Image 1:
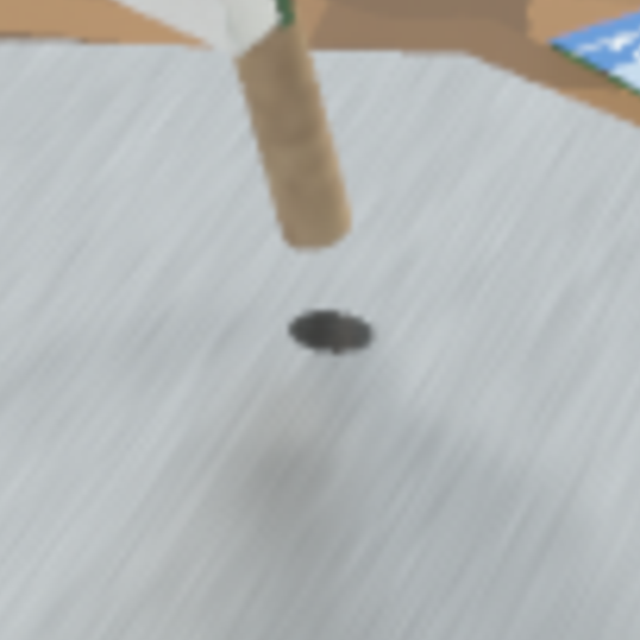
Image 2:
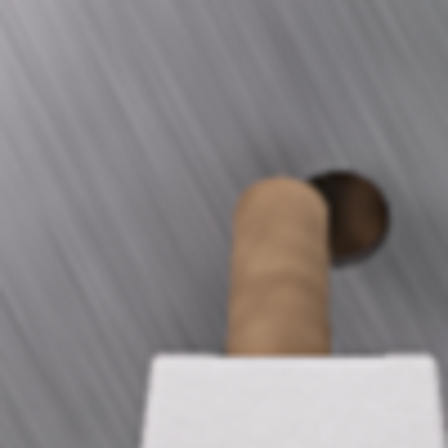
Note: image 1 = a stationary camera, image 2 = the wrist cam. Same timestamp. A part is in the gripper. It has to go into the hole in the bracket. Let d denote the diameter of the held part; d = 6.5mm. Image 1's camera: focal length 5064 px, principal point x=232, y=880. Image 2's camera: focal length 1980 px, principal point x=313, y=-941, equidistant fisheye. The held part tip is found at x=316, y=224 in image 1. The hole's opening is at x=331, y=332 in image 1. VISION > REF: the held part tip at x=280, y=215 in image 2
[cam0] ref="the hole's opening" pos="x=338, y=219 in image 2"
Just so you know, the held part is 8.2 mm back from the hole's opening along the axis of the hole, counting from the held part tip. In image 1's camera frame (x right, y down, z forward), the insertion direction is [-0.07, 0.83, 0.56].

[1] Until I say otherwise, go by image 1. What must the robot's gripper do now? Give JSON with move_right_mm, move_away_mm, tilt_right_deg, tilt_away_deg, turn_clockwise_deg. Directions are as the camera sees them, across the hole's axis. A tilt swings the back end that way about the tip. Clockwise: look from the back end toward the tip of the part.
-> {"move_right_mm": 2.1, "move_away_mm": -4.1, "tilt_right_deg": 15, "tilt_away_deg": 17, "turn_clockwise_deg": 0}

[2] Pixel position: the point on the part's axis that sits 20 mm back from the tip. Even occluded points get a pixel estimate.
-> x=271, y=52

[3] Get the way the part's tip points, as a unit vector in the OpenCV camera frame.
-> [0.21, 0.63, 0.75]

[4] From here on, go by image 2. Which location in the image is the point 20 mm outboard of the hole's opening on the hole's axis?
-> x=348, y=270

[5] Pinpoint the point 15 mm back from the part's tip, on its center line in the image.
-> x=279, y=334

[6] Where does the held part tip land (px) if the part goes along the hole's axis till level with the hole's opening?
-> x=279, y=197

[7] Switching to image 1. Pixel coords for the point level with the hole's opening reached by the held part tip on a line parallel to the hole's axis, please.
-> x=309, y=307
